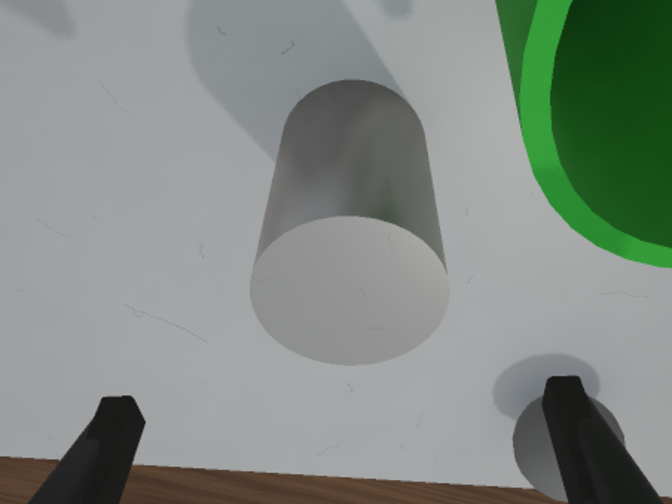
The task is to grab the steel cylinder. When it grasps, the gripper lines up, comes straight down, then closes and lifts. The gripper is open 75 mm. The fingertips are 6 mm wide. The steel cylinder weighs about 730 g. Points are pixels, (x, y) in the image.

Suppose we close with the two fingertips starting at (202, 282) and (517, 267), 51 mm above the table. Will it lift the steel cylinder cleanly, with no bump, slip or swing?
Yes.
